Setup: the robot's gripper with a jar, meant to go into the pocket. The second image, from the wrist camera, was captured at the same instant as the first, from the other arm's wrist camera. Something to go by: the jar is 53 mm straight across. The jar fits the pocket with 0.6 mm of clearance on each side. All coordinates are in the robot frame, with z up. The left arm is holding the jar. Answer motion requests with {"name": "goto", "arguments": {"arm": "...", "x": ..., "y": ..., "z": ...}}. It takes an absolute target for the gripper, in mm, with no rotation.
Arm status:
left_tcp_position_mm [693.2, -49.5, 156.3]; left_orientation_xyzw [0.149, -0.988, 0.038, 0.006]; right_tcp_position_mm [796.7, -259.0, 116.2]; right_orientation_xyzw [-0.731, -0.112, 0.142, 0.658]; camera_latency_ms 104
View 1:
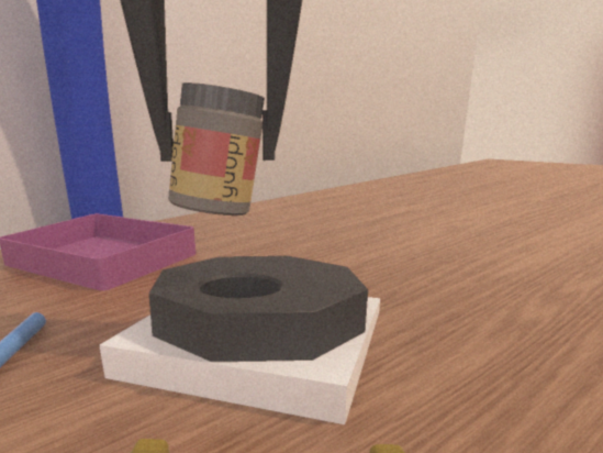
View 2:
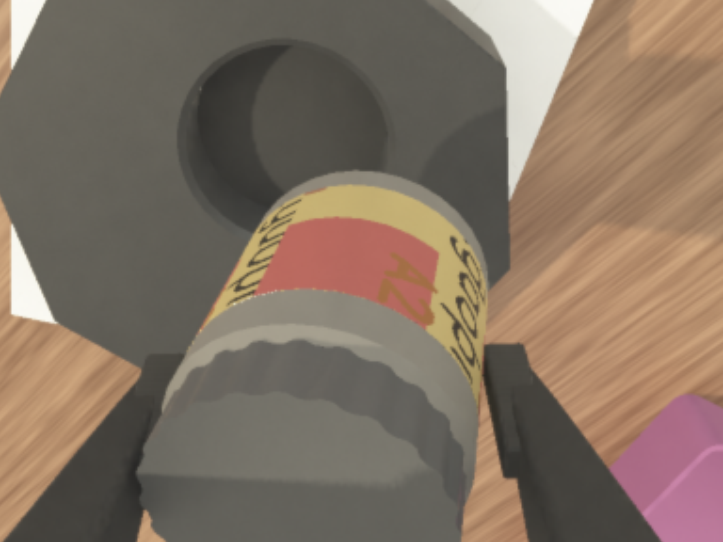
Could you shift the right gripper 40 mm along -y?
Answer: {"name": "goto", "arguments": {"arm": "right", "x": 796.7, "y": -299.0, "z": 116.2}}
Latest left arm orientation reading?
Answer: [0.149, -0.988, 0.038, 0.006]
